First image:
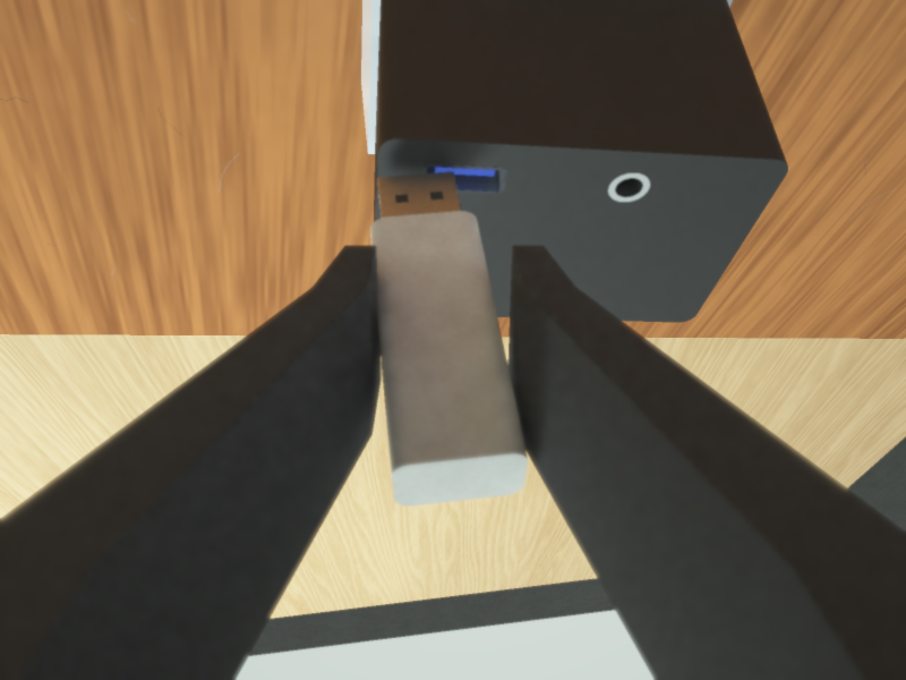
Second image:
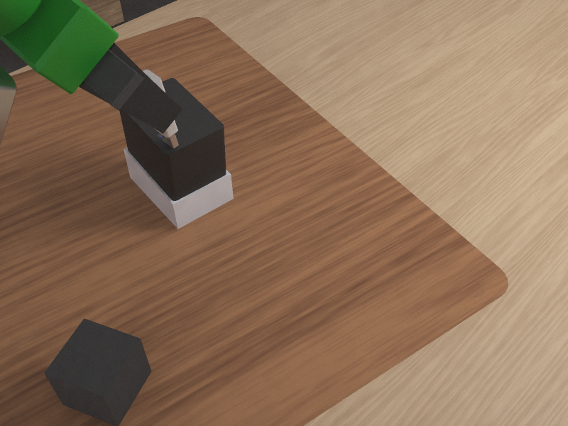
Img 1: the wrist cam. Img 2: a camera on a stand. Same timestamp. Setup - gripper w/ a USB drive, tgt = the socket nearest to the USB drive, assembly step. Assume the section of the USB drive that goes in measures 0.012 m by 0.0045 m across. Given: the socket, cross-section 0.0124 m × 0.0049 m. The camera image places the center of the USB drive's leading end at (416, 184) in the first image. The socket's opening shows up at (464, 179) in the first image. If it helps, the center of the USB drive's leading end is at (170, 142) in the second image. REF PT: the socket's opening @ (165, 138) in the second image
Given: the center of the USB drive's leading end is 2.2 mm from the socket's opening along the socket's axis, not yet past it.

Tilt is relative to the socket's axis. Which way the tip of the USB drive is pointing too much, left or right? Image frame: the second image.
It points too much to the right.

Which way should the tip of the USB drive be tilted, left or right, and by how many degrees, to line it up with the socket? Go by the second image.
Left, 8 degrees

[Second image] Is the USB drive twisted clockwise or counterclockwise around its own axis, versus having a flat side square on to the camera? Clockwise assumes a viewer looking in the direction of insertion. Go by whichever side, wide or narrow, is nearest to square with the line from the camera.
counterclockwise

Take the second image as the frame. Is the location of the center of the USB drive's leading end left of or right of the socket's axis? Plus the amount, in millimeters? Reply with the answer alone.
3 mm right

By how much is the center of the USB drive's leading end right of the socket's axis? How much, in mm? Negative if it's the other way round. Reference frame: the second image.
3

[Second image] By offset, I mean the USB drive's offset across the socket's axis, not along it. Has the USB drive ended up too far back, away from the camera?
No

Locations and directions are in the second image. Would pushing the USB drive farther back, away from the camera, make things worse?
No

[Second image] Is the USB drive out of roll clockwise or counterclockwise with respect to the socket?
counterclockwise

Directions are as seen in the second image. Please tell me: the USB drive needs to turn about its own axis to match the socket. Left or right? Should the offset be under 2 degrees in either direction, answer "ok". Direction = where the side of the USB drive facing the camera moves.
left
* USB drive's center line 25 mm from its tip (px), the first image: (433, 301)
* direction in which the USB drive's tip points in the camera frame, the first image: [-0.12, -0.76, 0.63]
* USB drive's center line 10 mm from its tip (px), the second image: (166, 131)
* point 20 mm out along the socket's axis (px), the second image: (162, 115)
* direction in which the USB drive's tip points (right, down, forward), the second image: [0.11, 0.62, 0.78]
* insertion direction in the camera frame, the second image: [-0.04, 0.64, 0.77]
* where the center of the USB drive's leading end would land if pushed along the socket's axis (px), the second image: (171, 145)
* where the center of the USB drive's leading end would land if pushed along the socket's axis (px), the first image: (416, 174)
